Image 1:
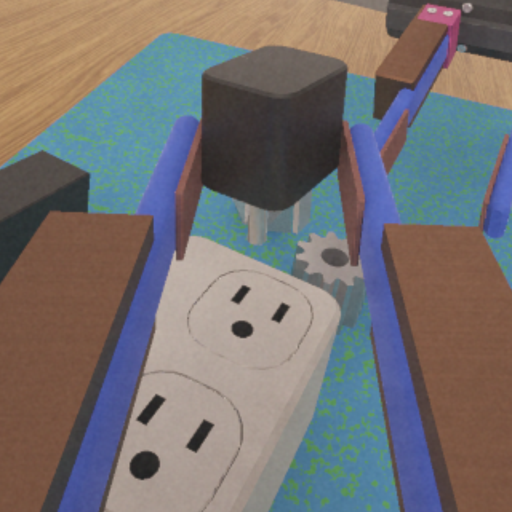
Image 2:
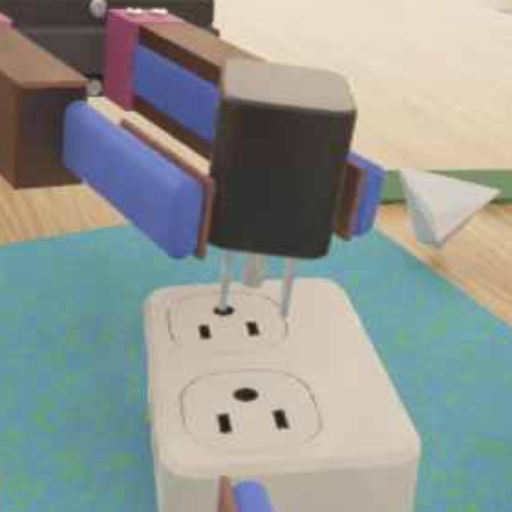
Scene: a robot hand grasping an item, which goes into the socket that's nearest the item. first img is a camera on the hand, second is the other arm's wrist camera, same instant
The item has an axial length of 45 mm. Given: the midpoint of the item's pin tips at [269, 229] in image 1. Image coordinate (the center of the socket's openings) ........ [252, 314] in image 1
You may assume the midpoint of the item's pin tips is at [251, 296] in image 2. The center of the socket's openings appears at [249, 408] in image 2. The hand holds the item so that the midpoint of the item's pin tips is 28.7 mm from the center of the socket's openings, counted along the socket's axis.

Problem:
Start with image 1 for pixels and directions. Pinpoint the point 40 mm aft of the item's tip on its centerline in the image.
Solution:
[277, 85]
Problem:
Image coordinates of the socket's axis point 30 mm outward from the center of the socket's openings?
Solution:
[270, 226]
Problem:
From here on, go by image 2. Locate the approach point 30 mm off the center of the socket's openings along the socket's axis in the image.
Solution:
[251, 291]
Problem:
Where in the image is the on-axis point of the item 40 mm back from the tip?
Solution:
[283, 107]
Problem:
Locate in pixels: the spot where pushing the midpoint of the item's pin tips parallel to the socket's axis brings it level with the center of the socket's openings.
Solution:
[249, 409]
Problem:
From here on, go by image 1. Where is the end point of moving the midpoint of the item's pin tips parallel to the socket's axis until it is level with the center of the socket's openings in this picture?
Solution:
[252, 314]
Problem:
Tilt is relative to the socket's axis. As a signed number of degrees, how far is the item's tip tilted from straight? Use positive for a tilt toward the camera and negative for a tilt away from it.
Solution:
+3°
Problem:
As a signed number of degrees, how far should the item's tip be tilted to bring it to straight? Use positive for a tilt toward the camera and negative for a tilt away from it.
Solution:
-3°
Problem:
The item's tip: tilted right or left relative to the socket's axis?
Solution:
Right
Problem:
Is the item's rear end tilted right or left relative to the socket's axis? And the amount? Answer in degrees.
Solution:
Left, 7 deg
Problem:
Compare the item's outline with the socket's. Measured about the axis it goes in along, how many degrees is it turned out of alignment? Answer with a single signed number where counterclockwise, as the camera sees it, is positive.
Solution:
-8 degrees
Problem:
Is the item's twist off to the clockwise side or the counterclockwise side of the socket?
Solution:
clockwise
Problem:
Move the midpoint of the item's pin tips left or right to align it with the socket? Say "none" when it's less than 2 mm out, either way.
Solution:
none
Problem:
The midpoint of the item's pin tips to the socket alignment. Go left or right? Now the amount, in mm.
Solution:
Right, 0.1 mm
